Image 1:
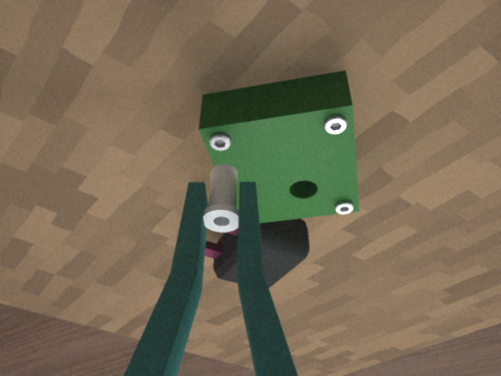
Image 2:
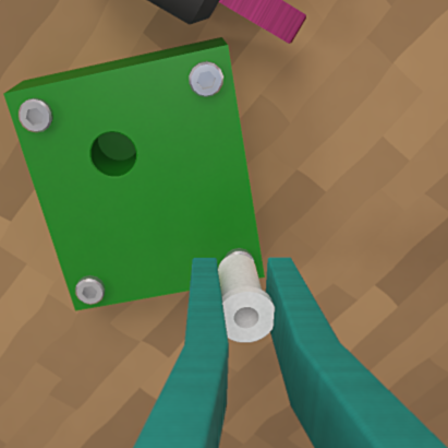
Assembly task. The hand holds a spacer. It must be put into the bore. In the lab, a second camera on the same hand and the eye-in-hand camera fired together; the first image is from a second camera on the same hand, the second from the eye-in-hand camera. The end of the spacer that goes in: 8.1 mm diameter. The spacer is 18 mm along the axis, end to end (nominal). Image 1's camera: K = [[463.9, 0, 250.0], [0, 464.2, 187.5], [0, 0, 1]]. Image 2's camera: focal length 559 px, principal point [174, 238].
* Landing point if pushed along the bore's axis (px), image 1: [226, 146]
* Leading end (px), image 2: [236, 271]
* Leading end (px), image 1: [224, 173]
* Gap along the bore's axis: 11.2 mm
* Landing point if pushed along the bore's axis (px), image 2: [232, 248]
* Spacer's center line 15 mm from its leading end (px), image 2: [244, 308]
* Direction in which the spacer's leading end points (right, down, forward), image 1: [0.01, -0.78, 0.63]
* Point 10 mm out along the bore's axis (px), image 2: [108, 169]
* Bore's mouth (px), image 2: [113, 155]
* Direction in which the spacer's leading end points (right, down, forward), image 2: [0.00, -0.42, 0.91]
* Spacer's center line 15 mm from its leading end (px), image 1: [222, 212]
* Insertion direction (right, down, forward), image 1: [0.01, -0.78, 0.63]
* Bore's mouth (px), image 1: [303, 190]
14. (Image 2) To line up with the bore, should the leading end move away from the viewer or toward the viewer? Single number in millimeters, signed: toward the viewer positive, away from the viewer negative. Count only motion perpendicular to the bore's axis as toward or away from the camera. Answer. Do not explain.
22.1
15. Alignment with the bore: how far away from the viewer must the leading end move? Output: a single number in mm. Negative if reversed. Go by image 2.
-22.1
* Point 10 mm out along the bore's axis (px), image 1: [305, 212]
